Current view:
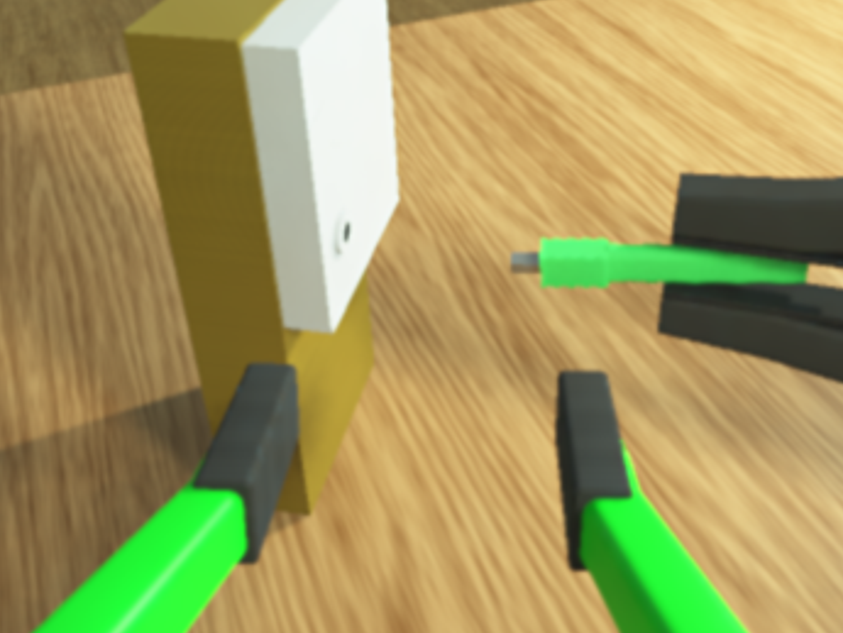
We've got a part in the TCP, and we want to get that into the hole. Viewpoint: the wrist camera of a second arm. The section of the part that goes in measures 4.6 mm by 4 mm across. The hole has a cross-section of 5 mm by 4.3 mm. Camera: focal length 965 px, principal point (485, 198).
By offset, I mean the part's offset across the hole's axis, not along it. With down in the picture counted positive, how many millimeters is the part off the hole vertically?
2.6 mm

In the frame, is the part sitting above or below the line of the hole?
Below

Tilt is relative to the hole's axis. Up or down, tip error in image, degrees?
Down 6°

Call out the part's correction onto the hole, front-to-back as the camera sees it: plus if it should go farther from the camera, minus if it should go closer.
+3.7 mm

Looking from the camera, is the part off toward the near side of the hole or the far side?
Near side

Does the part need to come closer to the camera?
No.
